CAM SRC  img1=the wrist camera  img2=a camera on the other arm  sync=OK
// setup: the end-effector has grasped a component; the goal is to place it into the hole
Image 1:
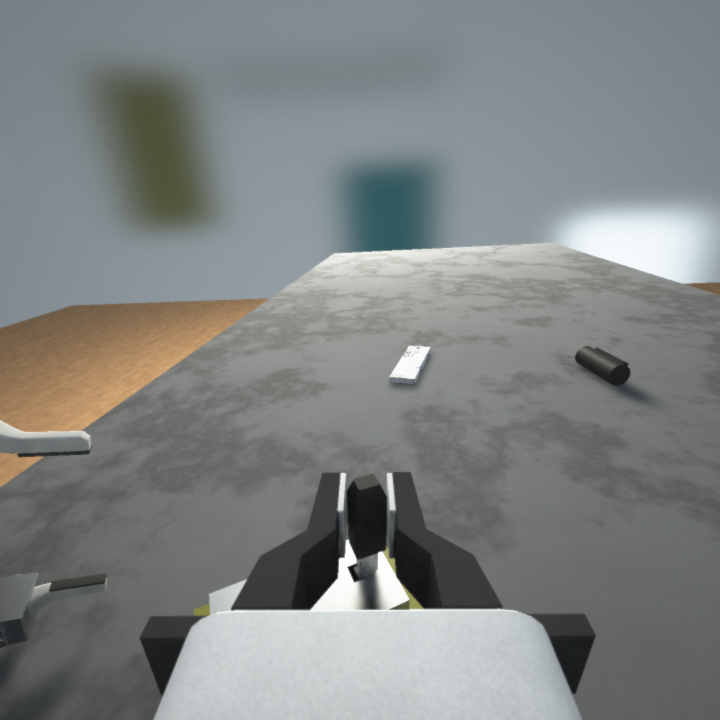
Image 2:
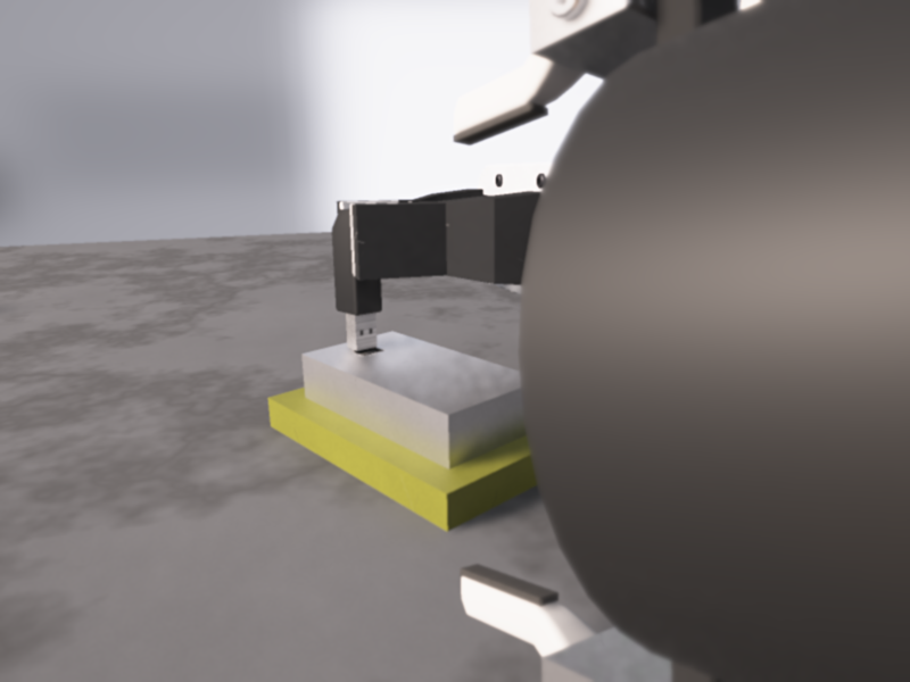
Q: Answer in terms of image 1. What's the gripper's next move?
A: Swing the component's back end 3° to the left, pivoting on its tip. Move the component 4 mm to the left and 1 mm toward the viewer. Then guide it straight in.
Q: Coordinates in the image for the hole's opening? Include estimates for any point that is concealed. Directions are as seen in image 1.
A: (358, 571)
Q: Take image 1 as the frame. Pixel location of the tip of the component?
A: (367, 567)
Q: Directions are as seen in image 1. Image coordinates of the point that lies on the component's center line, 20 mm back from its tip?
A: (367, 531)
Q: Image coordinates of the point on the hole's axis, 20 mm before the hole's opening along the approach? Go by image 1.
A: (355, 534)
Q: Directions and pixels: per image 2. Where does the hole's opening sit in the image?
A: (367, 350)
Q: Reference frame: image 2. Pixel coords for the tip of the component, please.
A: (360, 347)
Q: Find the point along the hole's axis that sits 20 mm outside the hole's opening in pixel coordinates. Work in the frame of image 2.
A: (364, 290)
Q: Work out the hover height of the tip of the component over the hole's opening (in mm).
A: 0
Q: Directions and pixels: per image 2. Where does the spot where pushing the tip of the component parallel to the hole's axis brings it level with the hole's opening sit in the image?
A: (360, 348)
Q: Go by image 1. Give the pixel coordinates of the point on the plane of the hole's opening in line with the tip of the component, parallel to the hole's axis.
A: (367, 567)
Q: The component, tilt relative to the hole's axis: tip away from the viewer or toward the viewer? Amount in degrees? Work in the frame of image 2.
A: 3° toward
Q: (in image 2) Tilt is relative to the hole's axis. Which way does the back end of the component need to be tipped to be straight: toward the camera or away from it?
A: The back end needs to be tipped toward the camera.
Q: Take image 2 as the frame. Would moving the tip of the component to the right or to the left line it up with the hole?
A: Right
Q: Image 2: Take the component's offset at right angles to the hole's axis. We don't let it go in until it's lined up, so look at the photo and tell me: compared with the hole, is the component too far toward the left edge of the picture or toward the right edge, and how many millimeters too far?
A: Toward the left edge, 2 mm
